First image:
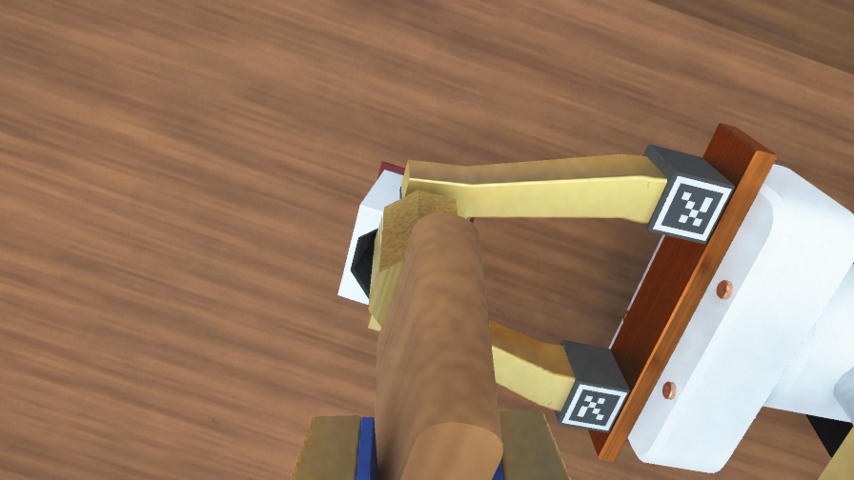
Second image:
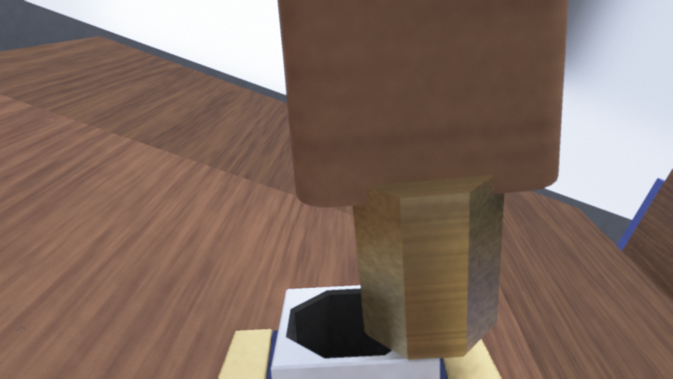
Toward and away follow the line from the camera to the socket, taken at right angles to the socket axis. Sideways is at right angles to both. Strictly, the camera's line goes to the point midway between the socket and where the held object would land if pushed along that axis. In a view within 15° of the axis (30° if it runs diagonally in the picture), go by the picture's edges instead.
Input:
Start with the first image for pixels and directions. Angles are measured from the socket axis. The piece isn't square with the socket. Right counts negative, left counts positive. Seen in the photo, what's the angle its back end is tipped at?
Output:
-12°

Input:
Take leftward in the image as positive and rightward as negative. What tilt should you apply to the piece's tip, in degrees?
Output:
-12°

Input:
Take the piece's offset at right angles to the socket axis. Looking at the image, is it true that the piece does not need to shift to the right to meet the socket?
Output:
Yes

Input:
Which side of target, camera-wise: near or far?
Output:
Near.
